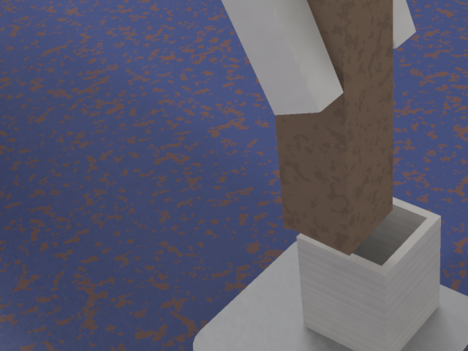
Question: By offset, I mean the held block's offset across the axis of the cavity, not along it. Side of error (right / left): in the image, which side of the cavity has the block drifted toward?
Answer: Left

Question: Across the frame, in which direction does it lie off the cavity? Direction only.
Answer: left

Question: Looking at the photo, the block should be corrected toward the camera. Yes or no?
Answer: No

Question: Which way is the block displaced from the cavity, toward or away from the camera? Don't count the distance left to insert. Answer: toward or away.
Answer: toward

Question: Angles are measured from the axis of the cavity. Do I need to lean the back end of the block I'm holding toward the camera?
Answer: No.

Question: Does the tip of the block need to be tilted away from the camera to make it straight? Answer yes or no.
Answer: no
